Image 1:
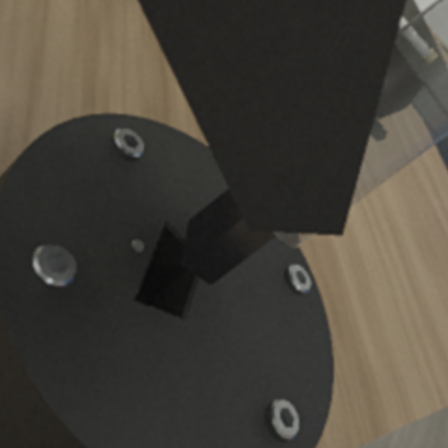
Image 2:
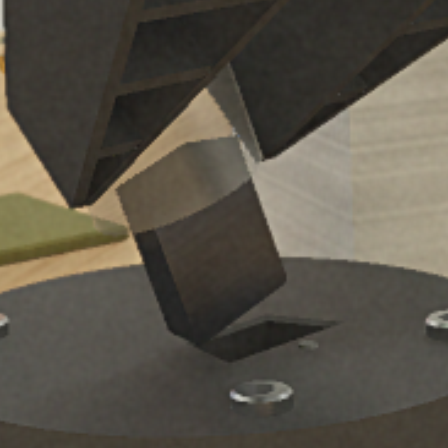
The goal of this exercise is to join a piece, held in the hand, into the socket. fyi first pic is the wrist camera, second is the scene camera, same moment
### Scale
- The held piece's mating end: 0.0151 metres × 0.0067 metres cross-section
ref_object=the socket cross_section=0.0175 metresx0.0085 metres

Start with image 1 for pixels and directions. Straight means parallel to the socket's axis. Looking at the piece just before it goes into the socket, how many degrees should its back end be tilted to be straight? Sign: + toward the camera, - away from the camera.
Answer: +17°
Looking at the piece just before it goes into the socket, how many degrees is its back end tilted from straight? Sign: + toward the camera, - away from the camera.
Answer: -17°
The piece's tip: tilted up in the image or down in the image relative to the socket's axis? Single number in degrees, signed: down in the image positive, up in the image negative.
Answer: 0
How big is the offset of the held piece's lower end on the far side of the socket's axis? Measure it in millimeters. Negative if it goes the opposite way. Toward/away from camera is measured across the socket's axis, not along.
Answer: 3.8
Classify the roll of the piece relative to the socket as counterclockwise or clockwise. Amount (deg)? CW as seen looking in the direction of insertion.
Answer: clockwise, 1°
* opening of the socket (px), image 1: (173, 273)
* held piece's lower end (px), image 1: (197, 255)
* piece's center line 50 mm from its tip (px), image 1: (437, 69)
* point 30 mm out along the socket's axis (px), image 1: (302, 175)
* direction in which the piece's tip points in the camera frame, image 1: [-0.78, 0.61, 0.13]
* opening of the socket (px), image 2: (256, 335)
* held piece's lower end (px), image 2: (224, 312)
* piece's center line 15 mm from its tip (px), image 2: (180, 192)
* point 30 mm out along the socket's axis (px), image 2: (244, 71)
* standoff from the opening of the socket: 3.2 mm
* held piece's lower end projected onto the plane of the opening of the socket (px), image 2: (225, 339)
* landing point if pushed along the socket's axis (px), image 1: (185, 264)
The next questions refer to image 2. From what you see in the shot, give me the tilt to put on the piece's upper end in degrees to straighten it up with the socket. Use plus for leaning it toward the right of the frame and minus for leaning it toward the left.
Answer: 16°
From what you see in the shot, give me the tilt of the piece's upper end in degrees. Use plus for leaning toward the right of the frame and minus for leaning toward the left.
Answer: -16°
